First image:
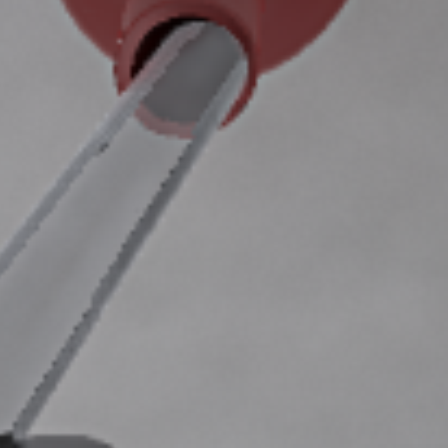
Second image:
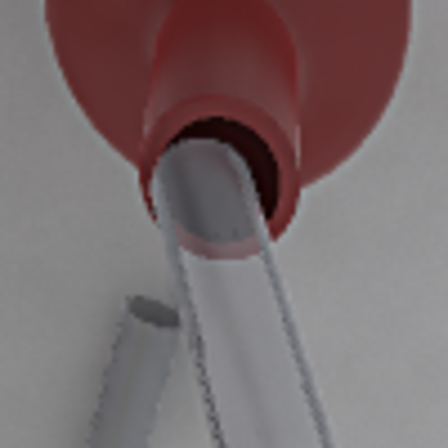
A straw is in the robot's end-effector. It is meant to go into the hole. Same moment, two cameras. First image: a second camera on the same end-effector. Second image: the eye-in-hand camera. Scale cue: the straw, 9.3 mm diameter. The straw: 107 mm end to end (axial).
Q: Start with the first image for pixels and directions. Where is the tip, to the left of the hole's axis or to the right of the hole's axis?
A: Right
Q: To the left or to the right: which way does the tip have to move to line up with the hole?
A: Left
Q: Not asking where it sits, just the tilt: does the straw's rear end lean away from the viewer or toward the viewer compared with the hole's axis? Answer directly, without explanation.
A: Toward
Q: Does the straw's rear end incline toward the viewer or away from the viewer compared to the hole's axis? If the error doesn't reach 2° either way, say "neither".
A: Toward
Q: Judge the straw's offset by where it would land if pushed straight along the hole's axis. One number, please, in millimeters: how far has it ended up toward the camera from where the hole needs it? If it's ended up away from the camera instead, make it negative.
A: +1 mm
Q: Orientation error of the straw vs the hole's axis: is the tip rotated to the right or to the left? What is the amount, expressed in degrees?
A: Right, 10°
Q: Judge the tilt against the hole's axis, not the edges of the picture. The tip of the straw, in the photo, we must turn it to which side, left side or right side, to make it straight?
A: left
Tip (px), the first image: (201, 68)
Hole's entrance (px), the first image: (185, 70)
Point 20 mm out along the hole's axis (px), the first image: (174, 149)
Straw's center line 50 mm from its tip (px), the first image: (74, 249)
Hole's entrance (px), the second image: (220, 181)
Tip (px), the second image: (201, 190)
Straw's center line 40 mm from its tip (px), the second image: (270, 433)
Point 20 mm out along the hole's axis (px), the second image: (215, 273)
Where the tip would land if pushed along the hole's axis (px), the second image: (202, 186)
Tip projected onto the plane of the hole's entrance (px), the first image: (202, 65)
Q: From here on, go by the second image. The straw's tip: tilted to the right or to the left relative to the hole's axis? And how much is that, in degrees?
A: Left, 9°
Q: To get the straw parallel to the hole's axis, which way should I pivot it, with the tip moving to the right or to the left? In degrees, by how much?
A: Right, 9°
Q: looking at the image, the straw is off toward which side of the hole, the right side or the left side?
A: the left side
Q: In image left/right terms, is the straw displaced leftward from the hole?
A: Yes
